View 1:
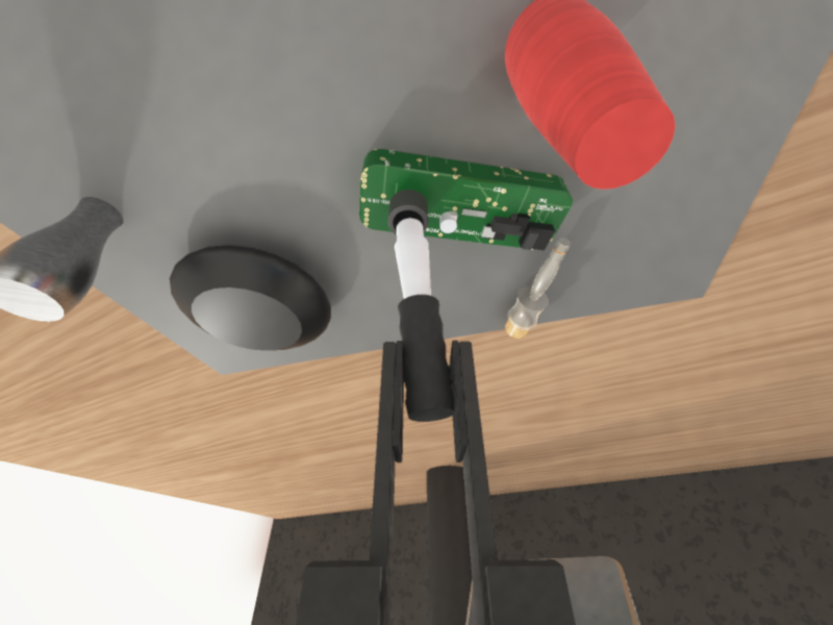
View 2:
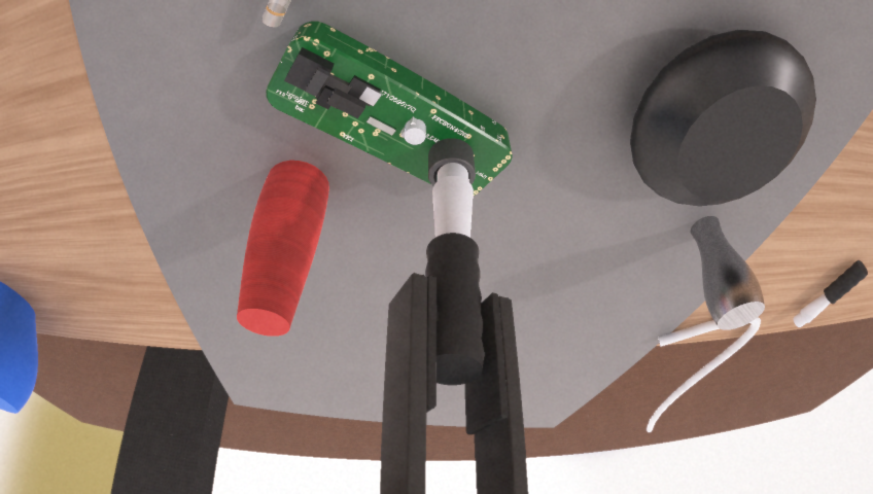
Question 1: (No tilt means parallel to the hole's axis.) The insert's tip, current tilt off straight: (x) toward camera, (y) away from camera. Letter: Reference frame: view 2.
y
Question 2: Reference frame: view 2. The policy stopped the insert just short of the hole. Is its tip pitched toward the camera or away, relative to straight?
Its tip is pitched away from the camera.
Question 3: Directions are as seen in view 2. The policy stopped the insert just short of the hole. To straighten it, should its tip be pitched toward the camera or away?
Its tip should be pitched toward the camera.
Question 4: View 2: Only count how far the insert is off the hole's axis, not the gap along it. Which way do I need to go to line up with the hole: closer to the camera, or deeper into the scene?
Deeper into the scene.
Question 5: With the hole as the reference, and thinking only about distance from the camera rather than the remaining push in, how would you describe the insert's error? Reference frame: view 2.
Closer to the camera than the target
